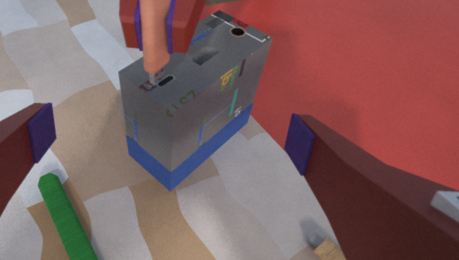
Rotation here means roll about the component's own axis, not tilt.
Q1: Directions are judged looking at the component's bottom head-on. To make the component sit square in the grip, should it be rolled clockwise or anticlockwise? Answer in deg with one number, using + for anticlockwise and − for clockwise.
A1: -31
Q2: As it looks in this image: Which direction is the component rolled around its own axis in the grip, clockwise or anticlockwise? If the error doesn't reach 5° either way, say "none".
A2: Clockwise
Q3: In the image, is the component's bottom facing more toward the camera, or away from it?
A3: Away
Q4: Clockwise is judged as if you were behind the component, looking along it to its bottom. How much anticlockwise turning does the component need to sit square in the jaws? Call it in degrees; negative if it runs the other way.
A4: 31
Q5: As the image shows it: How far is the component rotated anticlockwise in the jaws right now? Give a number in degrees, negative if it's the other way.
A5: -31
